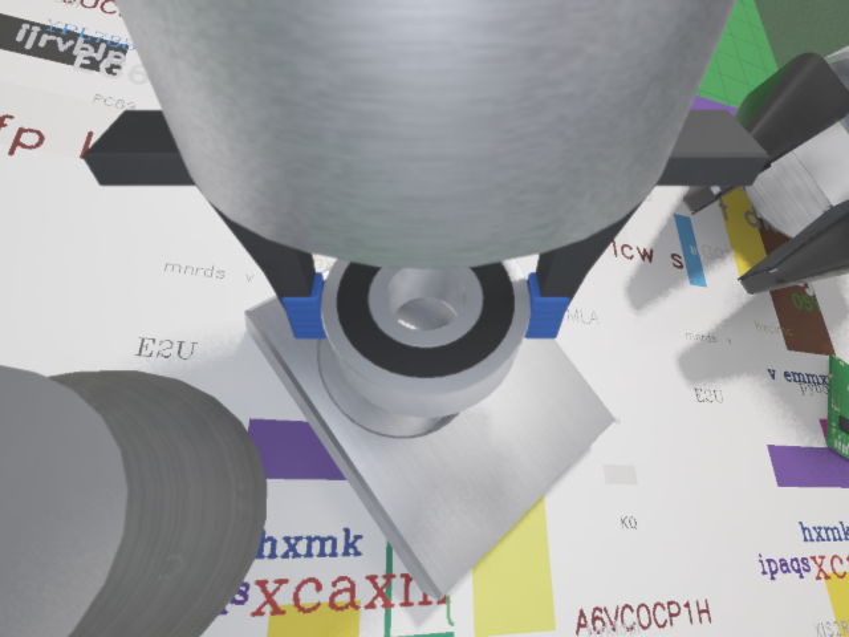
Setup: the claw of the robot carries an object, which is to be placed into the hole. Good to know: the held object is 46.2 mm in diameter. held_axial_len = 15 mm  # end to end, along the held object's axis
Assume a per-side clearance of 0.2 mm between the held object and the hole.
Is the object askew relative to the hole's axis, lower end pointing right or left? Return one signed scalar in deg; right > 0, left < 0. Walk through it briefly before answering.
Lower end at (425, 327)
10 mm back along its center line: (425, 306)
If it were straight, that would be at (439, 312)
The difference has a component of 12.6 px left
At about 4.17 px/mm, that's 12.6 / 4.17 = 3.0 mm
Its top leans asin(3.0 / 10) = 17° that way, so its lower end points right
Answer: 17
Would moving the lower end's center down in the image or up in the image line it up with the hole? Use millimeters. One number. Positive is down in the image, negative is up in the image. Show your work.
Lower end at (425, 327), hole at (401, 354)
Gap along the axis ≈ 23.6 mm
Pushed straight in, it lands at (401, 354)
Its miss has a component of 0.2 px up in the image
Scale that way ≈ 3.26 px/mm
Offset = 0.2 / 3.26 = 0.1 mm
Answer: 0.1
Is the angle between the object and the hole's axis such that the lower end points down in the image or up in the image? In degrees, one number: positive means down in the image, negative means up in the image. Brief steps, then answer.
Lower end at (425, 327)
10 mm back along its center line: (425, 306)
If it were straight, that would be at (439, 312)
The difference has a component of 5.3 px up in the image
At about 4.02 px/mm, that's 5.3 / 4.02 = 1.3 mm
Its top leans asin(1.3 / 10) = 7° that way, so its lower end points down in the image
Answer: 7
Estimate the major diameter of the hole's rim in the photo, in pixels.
159 px
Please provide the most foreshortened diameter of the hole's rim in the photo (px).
147 px
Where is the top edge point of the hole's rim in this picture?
(402, 283)
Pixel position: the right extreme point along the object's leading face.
(518, 323)
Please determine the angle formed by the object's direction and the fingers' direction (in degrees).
12 deg
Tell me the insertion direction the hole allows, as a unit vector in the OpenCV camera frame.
[-0.31, 0.35, 0.88]
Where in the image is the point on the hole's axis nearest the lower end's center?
(425, 327)
